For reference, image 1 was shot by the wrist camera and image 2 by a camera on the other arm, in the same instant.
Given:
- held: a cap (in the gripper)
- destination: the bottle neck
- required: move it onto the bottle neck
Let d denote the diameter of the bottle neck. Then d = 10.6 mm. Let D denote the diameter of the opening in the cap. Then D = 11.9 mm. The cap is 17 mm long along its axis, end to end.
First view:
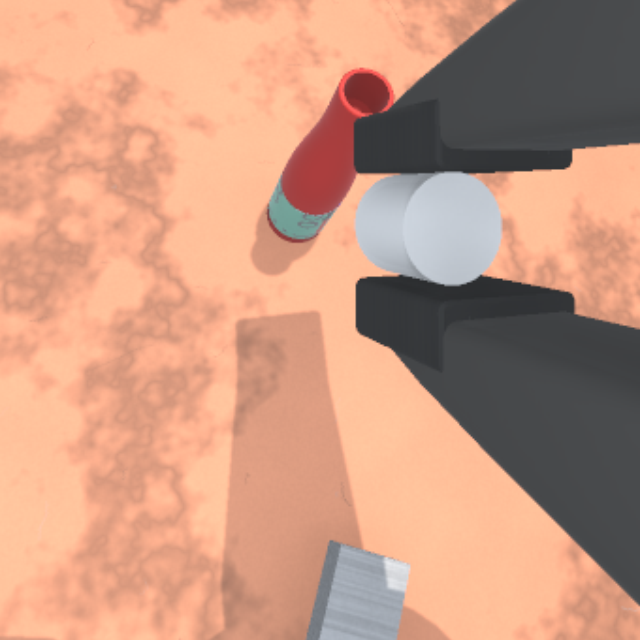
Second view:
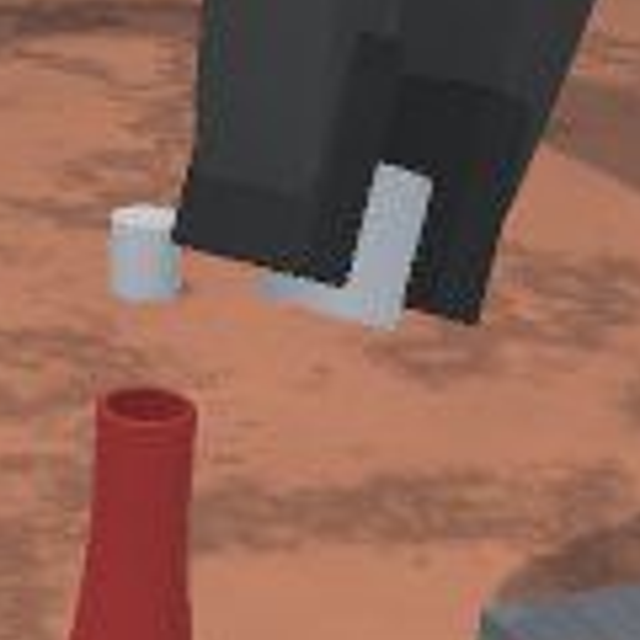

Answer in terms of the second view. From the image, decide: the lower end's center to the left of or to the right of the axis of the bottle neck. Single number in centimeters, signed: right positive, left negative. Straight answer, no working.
1.85
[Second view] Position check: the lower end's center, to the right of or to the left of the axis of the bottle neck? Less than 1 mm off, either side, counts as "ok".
Right
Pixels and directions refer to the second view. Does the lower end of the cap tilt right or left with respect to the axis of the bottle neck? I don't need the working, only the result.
Left
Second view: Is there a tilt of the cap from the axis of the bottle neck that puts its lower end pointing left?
Yes
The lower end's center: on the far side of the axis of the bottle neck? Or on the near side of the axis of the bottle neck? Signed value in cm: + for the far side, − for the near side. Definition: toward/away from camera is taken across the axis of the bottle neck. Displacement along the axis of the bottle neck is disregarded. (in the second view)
1.94
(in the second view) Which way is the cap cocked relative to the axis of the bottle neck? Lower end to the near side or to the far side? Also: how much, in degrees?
Near side, 19 deg
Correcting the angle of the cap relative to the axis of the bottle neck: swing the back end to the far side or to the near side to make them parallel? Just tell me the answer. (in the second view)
Near side
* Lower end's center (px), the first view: (399, 223)
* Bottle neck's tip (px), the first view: (366, 92)
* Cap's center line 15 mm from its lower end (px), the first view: (445, 227)
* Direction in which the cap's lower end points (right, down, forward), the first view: [-0.36, 0.03, 0.93]
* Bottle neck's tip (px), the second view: (147, 405)
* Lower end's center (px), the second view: (325, 313)
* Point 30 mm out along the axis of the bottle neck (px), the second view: (162, 126)
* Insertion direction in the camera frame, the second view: [0.00, 0.90, 0.43]
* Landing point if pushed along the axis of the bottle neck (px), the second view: (321, 353)
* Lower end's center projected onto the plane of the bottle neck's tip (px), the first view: (390, 232)
